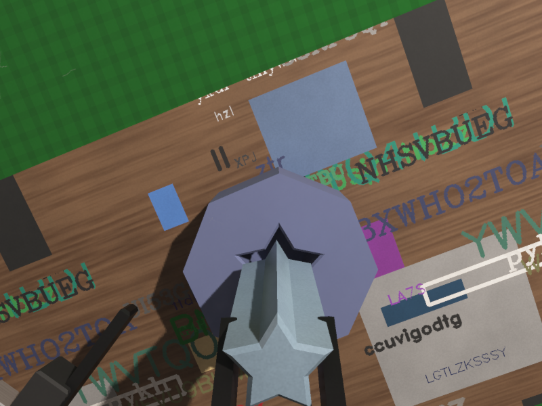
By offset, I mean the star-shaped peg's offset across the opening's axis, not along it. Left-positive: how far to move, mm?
-1.0 mm
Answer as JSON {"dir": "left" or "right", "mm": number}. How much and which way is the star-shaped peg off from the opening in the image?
{"dir": "left", "mm": 1.0}
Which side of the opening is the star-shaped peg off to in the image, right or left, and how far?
Left, 1.0 mm
